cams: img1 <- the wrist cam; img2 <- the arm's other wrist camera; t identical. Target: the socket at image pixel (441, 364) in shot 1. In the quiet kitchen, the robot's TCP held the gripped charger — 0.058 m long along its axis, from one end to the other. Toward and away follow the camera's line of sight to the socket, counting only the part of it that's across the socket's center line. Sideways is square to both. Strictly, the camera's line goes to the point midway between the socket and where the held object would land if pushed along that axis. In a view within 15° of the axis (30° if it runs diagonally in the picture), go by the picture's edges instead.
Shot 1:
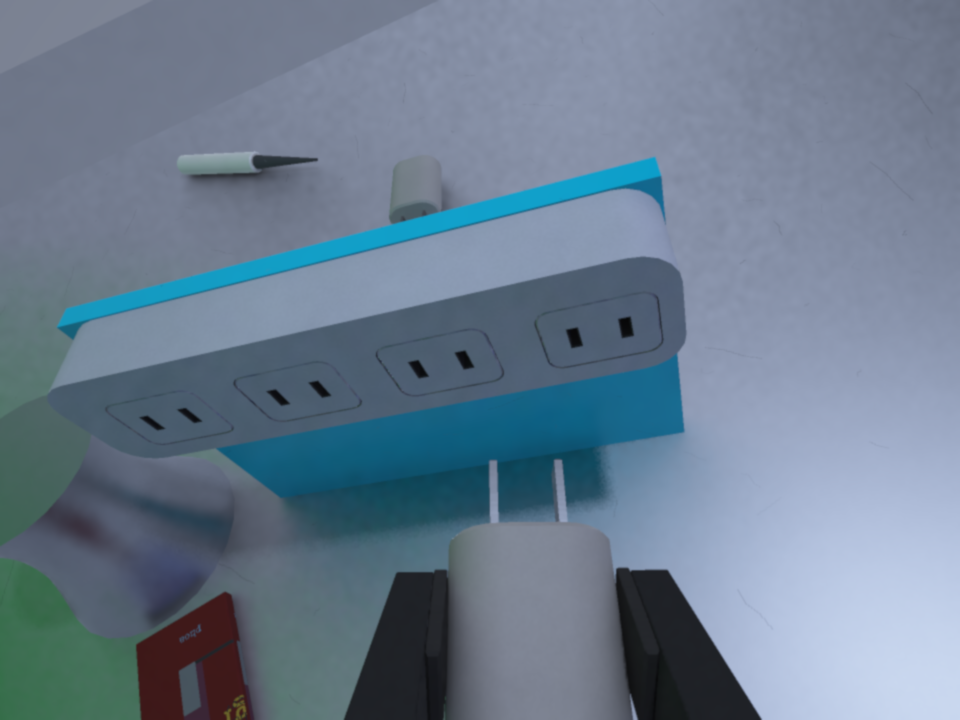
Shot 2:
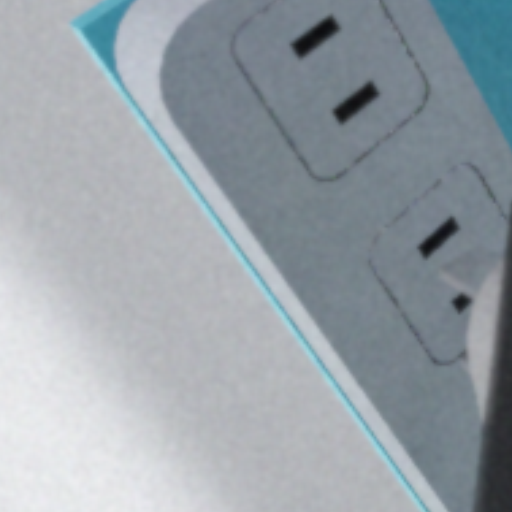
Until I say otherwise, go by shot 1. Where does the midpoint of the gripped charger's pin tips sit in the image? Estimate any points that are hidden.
x=524, y=465
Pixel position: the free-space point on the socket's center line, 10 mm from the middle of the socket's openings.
x=440, y=396
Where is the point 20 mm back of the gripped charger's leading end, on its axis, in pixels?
x=530, y=566
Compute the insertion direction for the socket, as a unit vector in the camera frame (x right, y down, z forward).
[-0.02, -0.79, 0.61]
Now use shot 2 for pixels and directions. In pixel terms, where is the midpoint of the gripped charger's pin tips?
x=469, y=304
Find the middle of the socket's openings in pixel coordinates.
x=455, y=265
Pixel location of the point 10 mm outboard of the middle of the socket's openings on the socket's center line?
x=488, y=285
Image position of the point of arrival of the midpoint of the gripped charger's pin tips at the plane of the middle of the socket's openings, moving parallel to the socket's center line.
x=333, y=213
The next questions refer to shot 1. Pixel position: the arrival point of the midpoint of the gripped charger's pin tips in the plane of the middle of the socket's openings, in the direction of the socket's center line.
x=513, y=318
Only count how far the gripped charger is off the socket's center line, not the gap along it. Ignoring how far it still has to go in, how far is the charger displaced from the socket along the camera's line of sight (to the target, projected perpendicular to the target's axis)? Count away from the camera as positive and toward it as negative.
-17.9 mm
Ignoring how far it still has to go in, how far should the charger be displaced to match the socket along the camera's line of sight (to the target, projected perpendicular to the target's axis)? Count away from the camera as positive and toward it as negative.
+17.9 mm
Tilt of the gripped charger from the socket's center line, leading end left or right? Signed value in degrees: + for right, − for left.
1
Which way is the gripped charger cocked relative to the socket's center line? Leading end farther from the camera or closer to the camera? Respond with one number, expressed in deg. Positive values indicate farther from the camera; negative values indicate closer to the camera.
-1
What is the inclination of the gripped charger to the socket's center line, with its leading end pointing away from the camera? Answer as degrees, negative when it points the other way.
-1
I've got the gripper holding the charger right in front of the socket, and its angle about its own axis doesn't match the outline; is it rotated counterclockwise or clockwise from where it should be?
It's rotated 16° clockwise from where it should be.
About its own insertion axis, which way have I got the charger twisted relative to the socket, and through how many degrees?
Clockwise, through 16 degrees.
